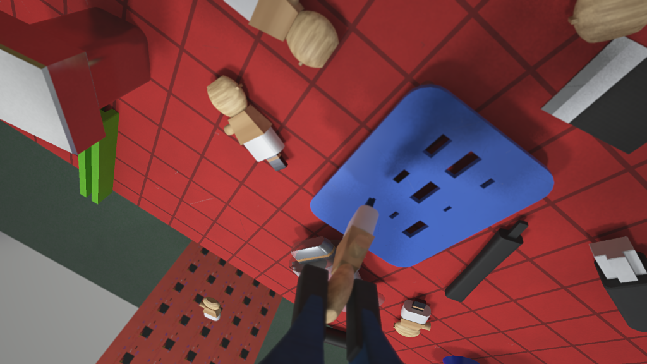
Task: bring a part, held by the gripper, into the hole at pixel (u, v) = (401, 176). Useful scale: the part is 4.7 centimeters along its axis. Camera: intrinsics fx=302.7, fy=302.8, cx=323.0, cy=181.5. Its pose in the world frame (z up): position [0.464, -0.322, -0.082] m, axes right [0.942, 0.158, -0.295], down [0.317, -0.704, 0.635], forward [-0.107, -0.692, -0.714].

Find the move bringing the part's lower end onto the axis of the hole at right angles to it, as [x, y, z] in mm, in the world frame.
[8.7, 7.9, 0.0]
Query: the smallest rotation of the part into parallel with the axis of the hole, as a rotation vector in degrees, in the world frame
[-1, 3, 0]
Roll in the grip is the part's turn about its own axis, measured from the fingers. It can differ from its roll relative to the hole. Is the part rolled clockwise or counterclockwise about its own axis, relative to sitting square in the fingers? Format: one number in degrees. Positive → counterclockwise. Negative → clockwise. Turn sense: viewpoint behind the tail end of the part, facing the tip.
2
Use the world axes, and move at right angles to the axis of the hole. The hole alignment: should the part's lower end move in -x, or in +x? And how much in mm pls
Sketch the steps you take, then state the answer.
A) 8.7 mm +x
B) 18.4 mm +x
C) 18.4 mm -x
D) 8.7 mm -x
Move right ≈ 9.7 mm, along [0.99, 0.14, 0.00]
Move away from the camera ≈ -6.6 mm, along [0.14, -0.99, 0.00]
x: 9.7 × 0.99 + -6.6 × 0.14 = 8.7 mm
Answer: A
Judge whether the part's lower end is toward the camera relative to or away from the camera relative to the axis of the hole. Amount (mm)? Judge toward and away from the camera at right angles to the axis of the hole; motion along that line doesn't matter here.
Away, 6.6 mm
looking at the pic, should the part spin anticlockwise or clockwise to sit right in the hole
clockwise
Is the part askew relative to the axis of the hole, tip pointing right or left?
Right
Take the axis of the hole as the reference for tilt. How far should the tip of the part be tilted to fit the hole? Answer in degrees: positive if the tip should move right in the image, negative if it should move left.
-3°
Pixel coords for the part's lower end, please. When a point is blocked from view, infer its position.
(369, 203)
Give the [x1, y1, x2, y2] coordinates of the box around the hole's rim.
[392, 169, 410, 183]
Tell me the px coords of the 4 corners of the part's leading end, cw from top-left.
(369, 196), (375, 199), (368, 209), (362, 206)
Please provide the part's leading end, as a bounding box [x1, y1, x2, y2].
[362, 196, 375, 209]
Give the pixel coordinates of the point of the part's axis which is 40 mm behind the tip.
(335, 294)
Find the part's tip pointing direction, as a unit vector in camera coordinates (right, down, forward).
[0.35, -0.62, 0.70]
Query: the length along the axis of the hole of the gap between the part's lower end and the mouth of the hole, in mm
12.1 mm
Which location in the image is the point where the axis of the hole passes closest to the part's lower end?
(397, 197)
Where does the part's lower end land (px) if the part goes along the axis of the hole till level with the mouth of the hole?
(374, 183)
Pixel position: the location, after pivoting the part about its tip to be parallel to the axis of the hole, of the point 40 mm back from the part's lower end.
(343, 297)
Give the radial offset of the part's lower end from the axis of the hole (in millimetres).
11.7 mm
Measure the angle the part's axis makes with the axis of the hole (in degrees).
3°
